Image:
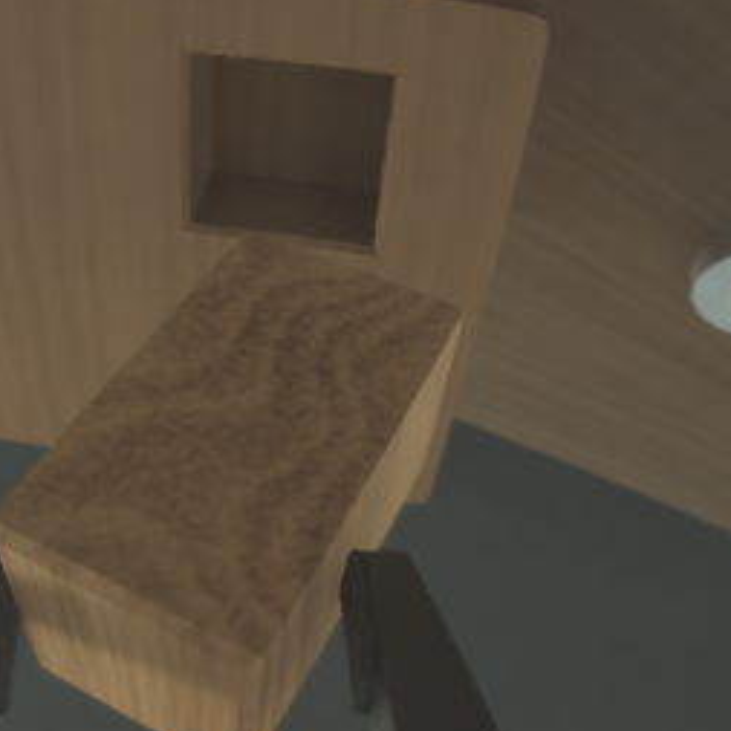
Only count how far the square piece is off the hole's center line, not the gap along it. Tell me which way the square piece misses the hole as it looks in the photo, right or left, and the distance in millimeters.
Right, 12.2 millimeters
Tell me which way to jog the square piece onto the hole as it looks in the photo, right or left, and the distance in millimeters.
Left, 12.2 millimeters
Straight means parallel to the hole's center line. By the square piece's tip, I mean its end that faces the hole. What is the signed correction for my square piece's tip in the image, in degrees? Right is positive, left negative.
-19°
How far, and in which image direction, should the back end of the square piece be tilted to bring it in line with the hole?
19° to the right
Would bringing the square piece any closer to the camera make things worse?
No
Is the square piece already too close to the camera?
No
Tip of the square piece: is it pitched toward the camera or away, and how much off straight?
Toward, 5°
